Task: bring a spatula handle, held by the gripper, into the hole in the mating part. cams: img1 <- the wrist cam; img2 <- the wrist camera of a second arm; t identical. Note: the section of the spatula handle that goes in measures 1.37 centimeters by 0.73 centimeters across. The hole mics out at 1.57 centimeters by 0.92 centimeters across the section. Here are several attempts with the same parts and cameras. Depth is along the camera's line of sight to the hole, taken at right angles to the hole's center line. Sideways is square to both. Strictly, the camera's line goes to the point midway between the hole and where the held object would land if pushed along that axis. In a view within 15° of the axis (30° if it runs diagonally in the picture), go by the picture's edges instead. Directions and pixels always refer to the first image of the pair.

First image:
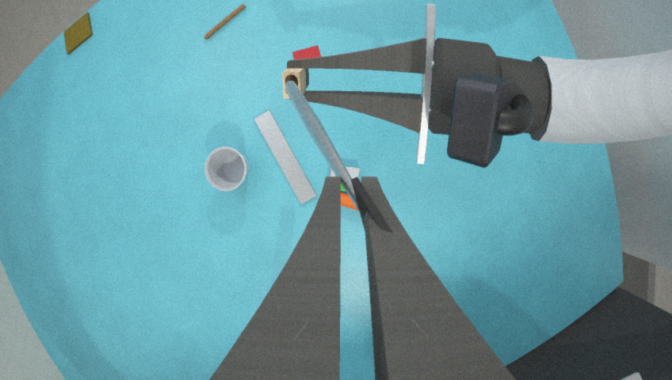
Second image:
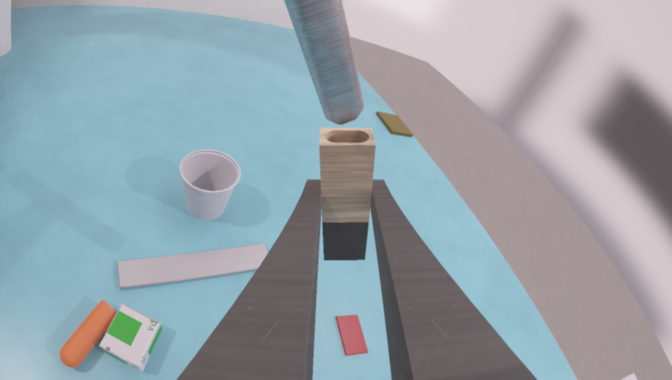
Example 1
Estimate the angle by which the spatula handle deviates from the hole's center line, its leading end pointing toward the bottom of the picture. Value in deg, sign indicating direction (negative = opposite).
-11.6
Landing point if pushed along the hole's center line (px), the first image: [292, 85]
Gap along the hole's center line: 7 mm

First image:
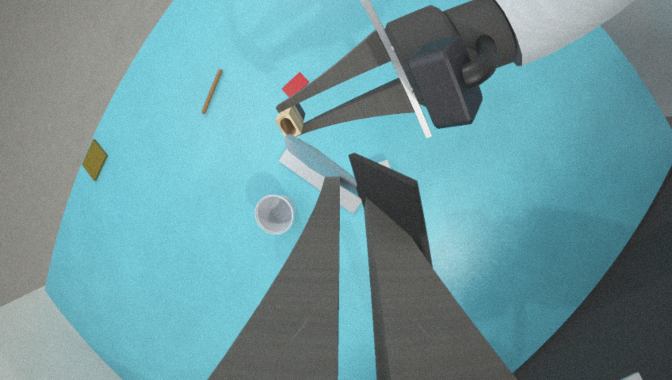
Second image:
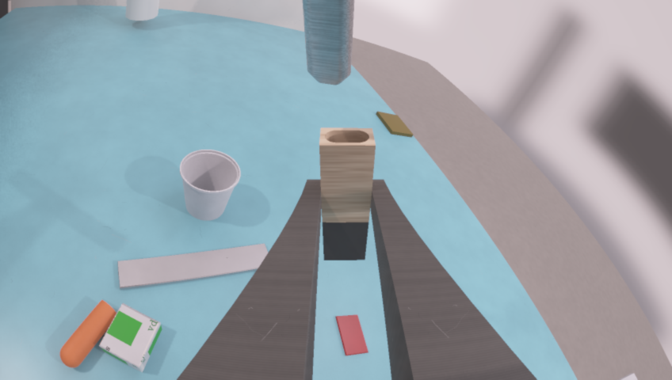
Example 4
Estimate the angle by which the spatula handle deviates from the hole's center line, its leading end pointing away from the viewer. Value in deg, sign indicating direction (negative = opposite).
16.8
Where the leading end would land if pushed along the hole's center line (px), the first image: [292, 133]
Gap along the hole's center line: 21 mm

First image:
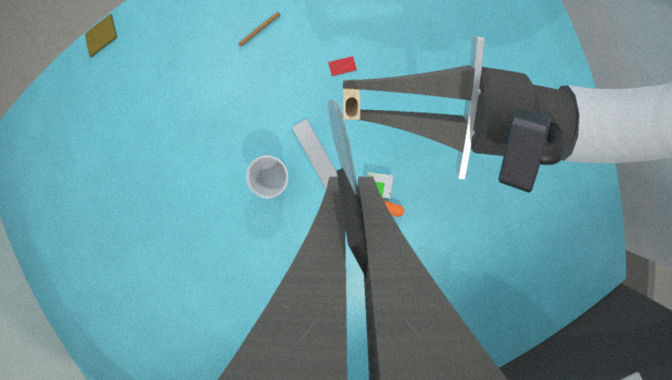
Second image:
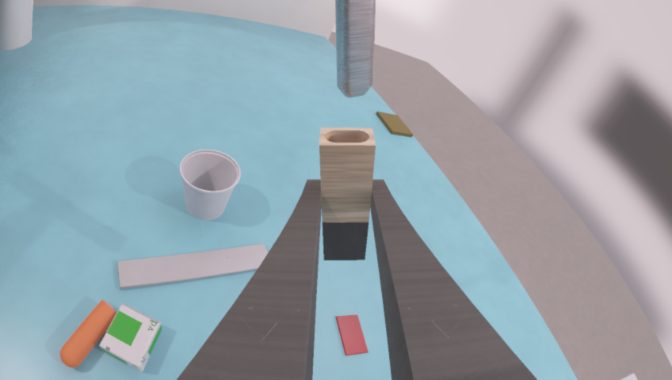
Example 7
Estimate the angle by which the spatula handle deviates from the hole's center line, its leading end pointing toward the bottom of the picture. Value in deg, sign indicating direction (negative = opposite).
-1.2
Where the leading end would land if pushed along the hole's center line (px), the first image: [334, 103]
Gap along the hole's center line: 11 mm

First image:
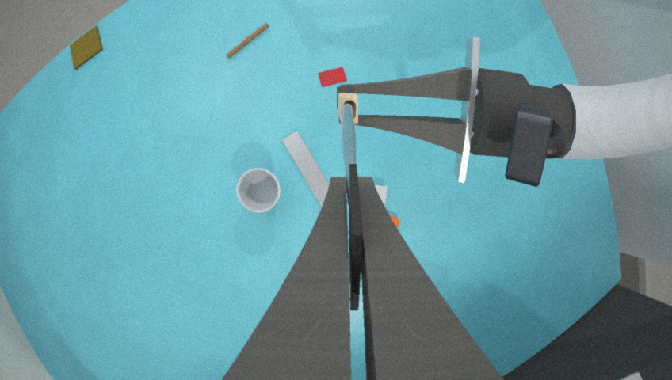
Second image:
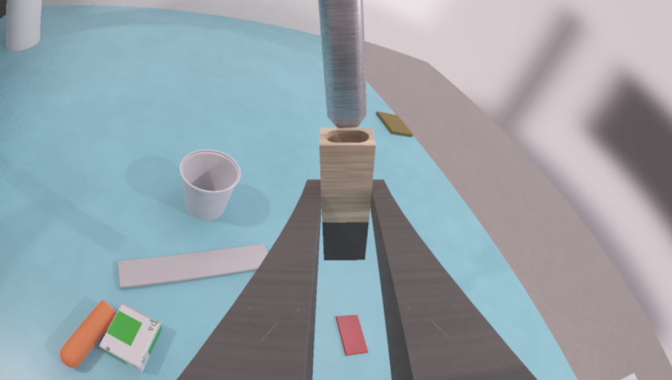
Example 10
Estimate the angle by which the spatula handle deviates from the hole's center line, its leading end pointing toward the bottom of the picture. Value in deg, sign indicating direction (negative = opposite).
-3.6
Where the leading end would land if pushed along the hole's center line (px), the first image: [346, 110]
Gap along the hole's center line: 3 mm
